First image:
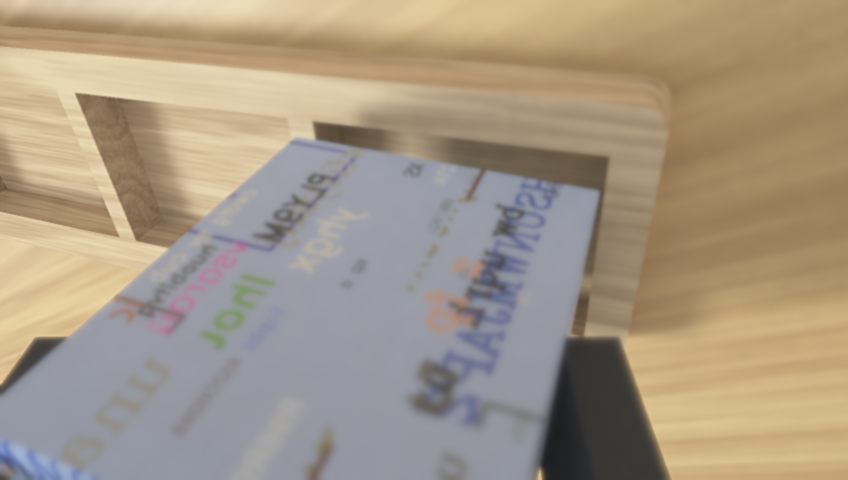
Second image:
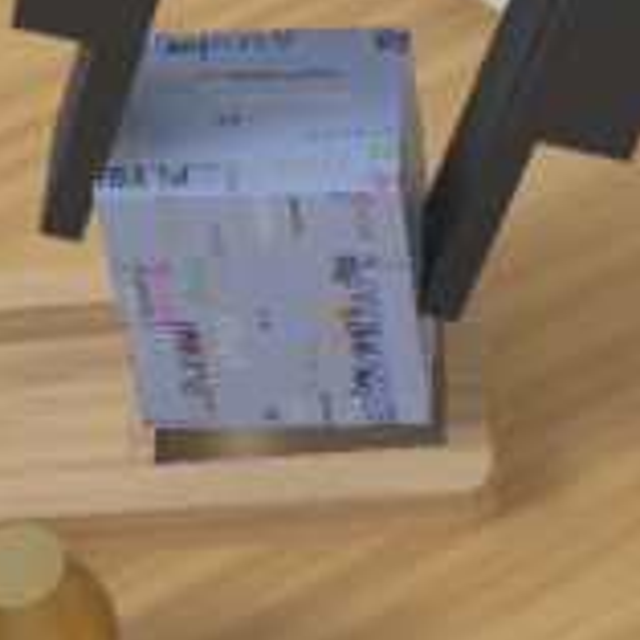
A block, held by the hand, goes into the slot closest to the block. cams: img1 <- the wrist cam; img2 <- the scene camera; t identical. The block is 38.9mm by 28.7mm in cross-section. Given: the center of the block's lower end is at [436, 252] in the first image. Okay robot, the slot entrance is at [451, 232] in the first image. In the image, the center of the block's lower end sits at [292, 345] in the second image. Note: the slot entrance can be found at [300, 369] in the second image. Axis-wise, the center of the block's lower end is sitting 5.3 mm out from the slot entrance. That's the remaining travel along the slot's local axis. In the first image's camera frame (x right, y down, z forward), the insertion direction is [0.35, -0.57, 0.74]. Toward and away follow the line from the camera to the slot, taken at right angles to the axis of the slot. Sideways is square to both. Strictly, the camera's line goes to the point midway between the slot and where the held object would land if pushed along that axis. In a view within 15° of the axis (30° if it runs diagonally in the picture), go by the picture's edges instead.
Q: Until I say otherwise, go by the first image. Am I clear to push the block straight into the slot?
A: No. Roll the block 3° counterclockwise, as seen from its back end. Then slide it straight in.
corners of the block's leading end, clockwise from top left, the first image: [297, 135], [599, 189], [564, 360], [320, 297]
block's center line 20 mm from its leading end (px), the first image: [377, 357]
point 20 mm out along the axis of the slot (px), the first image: [397, 326]
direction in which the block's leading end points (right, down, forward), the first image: [0.34, -0.57, 0.75]
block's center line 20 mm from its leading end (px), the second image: [277, 250]
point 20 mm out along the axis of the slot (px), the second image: [283, 275]
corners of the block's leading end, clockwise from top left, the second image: [161, 268], [437, 262], [430, 425], [143, 430]
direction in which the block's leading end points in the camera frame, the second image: [0.09, 0.67, 0.73]
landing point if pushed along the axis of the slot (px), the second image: [297, 369]
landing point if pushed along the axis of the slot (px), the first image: [448, 231]
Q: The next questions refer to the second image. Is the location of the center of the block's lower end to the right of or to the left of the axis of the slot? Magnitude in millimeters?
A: 0.4 mm left
